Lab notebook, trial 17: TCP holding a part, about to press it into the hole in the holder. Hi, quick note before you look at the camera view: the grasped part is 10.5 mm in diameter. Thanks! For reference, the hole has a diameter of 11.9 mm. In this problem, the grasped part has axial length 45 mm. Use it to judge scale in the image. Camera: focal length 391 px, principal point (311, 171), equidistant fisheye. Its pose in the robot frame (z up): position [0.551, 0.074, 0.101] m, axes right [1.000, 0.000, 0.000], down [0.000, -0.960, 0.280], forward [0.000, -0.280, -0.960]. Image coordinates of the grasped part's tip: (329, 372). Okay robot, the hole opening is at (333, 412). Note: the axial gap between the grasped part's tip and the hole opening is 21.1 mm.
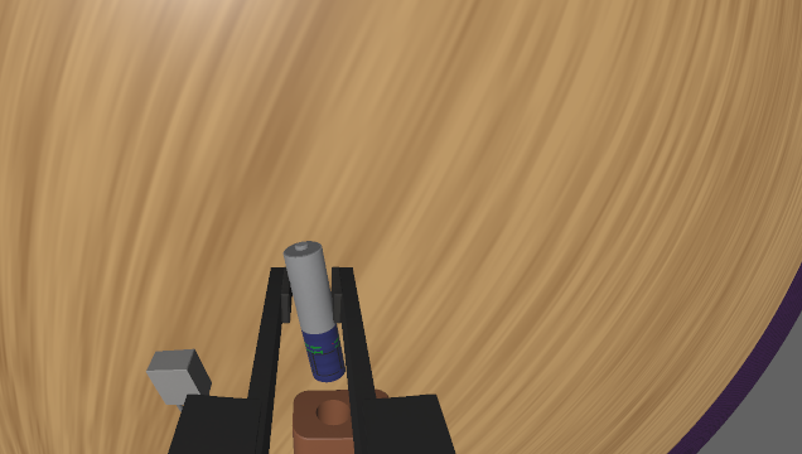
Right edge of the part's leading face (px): (345, 370)
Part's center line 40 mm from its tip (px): (305, 261)
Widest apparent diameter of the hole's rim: 34 px
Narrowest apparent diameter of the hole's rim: 25 px
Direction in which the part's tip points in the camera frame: [0.18, 0.96, 0.21]
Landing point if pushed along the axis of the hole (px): (327, 412)

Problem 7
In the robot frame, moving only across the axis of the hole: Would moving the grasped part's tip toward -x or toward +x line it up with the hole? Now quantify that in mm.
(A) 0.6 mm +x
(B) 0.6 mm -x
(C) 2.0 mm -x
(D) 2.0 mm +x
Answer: D

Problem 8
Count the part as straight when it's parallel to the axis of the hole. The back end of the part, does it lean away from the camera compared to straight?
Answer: Yes

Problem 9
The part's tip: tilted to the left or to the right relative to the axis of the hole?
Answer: Right

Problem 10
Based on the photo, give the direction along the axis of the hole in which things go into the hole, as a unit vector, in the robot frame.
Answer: [0.00, -1.00, 0.00]

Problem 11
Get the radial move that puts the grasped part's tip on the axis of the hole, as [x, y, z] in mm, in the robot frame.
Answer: [2.0, 0.0, 0.0]
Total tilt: 11.2°
